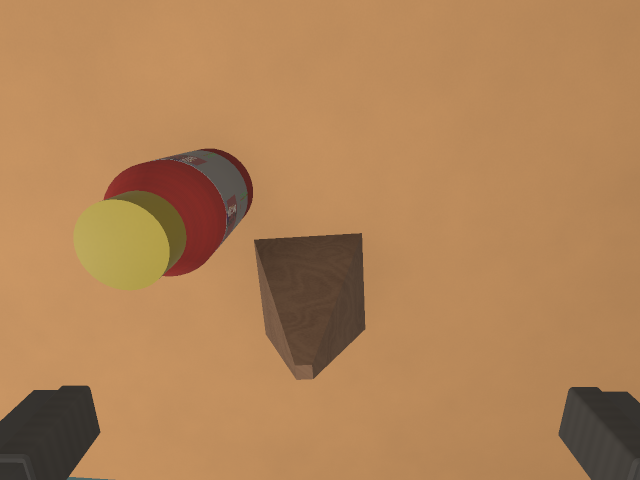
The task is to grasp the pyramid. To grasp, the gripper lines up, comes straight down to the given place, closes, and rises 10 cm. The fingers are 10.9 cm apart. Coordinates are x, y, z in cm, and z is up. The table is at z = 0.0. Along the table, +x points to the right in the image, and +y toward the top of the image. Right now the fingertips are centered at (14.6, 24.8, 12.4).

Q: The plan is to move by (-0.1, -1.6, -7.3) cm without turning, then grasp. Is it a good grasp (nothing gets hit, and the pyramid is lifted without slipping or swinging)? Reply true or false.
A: true

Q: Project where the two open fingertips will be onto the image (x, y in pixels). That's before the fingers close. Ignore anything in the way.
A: (198, 316) and (450, 316)

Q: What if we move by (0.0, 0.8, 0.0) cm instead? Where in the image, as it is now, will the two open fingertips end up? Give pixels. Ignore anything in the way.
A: (90, 380) and (569, 381)

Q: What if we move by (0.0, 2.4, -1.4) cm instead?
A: (111, 290) and (547, 289)

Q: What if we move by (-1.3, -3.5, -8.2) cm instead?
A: (183, 341) and (414, 341)

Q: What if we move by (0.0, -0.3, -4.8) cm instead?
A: (175, 319) and (480, 319)
